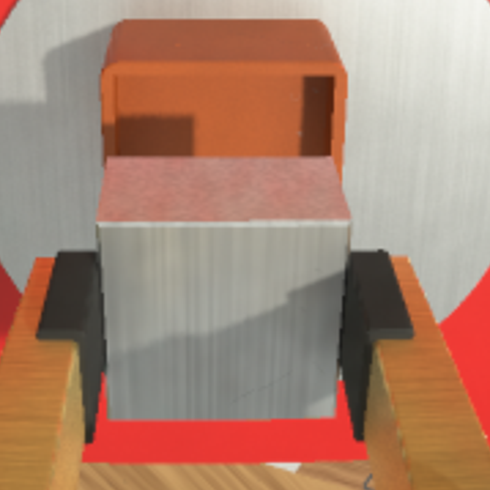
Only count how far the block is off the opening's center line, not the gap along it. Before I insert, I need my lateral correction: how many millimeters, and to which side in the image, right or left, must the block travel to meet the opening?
1.7 mm, right
